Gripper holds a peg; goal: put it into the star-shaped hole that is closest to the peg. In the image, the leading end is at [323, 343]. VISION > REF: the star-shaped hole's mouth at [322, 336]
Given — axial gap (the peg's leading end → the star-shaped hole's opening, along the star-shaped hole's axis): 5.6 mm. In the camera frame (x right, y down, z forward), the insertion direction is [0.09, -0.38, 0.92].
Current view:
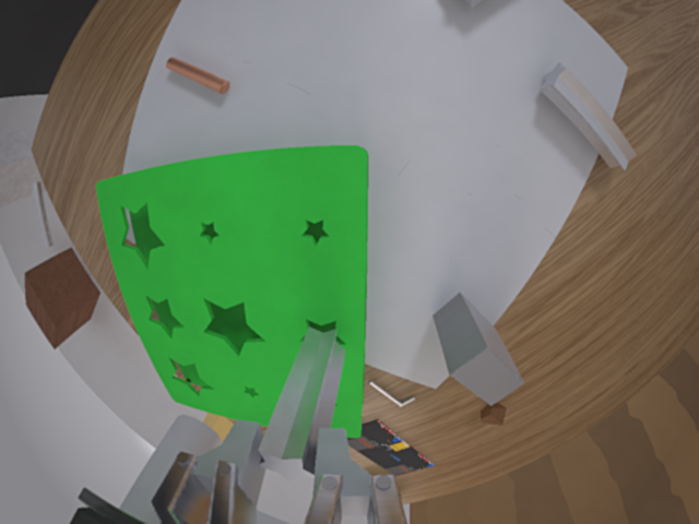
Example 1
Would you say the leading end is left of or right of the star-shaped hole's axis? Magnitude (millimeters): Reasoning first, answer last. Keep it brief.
Leading end at [323, 343], star-shaped hole at [322, 336]
Gap along the axis ≈ 5.6 mm
Pushed straight in, it lands at [325, 336]
Its miss has a component of 3.3 px right
Scale that way ≈ 1.79 px/mm
Offset = 3.3 / 1.79 = 1.8 mm
Final answer: Right, 1.8 mm

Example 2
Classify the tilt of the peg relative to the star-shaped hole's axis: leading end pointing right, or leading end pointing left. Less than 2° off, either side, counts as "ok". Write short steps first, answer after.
Leading end at [323, 343]
50 mm back along its center line: [301, 415]
If it were straight, that would be at [303, 418]
The difference has a component of 3.3 px left
At about 2.47 px/mm, that's 3.3 / 2.47 = 1.3 mm
Its rear end leans asin(1.3 / 50) = 1° that way, so its leading end points right
Final answer: ok

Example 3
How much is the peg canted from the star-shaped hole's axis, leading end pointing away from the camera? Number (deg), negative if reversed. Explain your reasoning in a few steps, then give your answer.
If it were straight, the peg would be seen about 41° from end-on
It's seen about 40° from end-on
Its rear end leans 41 - 40 = 1° towards the camera, so its leading end points away from the camera
Final answer: +1

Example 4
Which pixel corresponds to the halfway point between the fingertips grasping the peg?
[292, 442]

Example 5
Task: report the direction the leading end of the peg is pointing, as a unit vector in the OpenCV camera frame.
[0.11, -0.35, 0.93]

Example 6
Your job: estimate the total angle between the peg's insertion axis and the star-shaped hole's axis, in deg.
2°
